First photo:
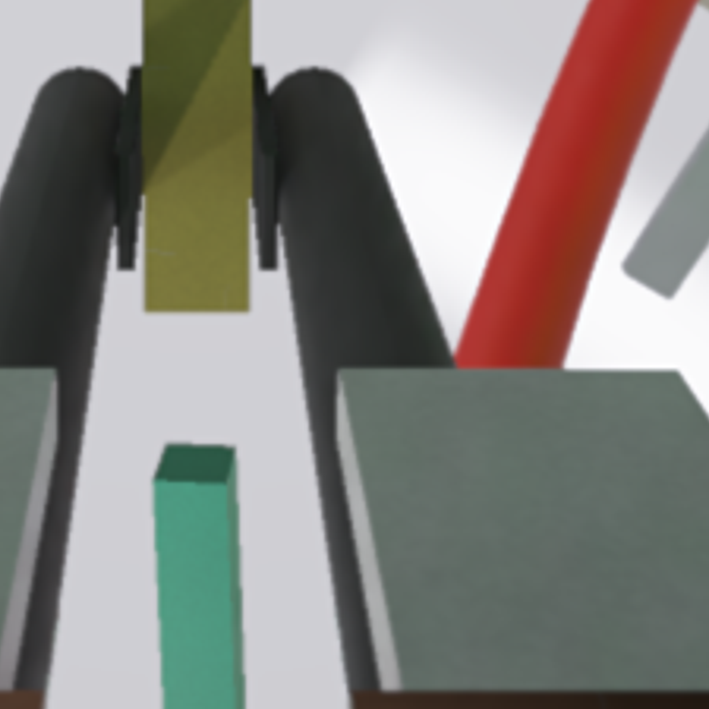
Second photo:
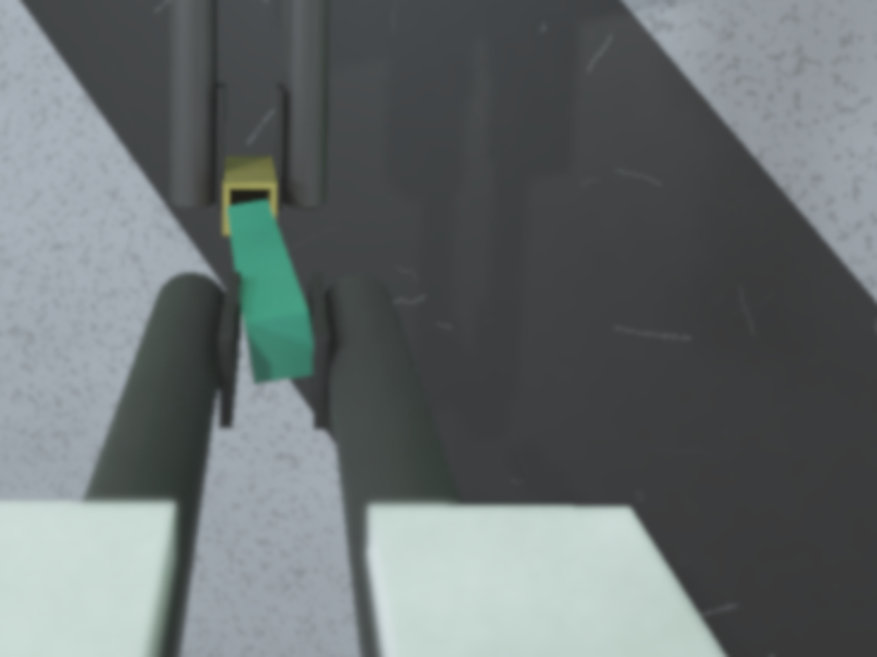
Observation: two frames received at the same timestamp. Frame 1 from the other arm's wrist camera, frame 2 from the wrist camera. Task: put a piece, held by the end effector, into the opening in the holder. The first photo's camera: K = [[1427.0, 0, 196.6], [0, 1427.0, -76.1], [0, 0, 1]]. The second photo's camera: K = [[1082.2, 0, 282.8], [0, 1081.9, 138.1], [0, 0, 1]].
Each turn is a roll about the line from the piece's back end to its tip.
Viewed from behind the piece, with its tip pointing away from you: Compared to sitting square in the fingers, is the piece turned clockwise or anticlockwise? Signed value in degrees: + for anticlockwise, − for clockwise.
9.4
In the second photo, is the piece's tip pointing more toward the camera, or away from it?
away
